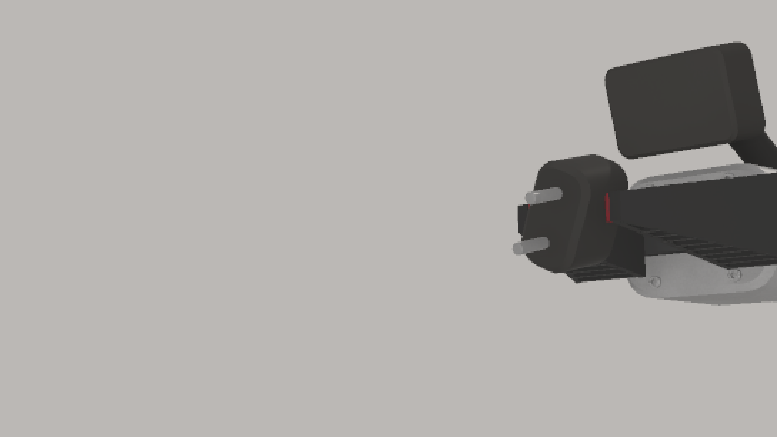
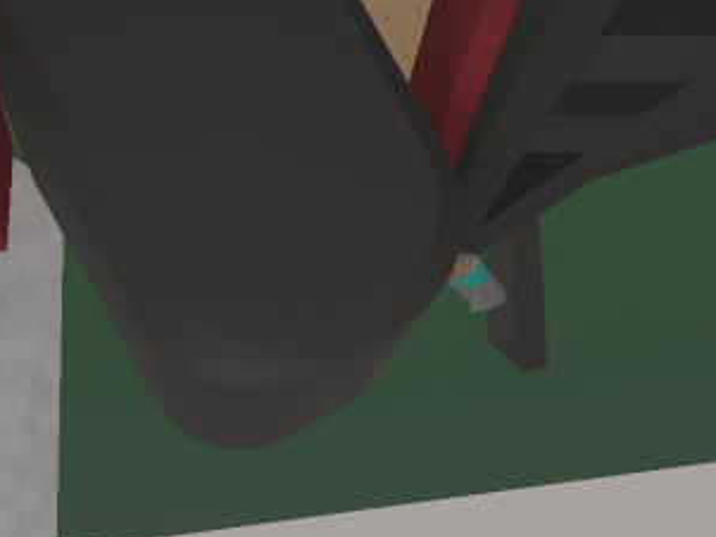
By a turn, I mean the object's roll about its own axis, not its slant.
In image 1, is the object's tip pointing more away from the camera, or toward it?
Toward

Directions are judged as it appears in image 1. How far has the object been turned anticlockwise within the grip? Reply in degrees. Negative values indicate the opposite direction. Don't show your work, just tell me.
-29

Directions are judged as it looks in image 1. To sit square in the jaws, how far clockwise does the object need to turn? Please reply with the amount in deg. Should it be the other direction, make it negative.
-29
